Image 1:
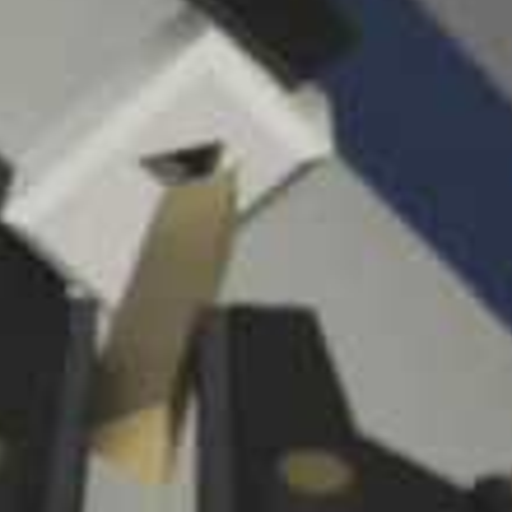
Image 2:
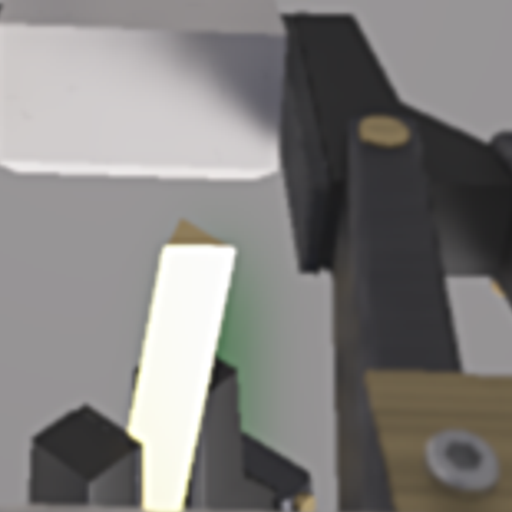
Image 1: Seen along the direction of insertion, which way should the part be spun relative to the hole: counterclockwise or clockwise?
It should be spun clockwise.
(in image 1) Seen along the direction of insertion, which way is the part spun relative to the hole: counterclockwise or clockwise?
It's spun counterclockwise.
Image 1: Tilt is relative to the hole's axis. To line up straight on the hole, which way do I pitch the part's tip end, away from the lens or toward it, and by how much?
Away from the lens, 4°
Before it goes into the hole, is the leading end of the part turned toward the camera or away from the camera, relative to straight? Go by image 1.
toward
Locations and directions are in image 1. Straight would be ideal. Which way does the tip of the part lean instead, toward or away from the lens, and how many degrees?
Toward the lens, 4°
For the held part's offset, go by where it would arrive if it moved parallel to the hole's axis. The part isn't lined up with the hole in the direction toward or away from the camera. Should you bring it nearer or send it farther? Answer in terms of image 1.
Farther
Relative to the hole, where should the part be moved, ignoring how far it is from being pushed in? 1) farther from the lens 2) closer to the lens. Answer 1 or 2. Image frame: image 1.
1
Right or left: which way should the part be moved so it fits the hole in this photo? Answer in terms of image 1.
left
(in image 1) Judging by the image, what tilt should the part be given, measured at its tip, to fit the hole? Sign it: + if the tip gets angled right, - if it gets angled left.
-7°
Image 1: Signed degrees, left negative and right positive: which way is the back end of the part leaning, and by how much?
-7°
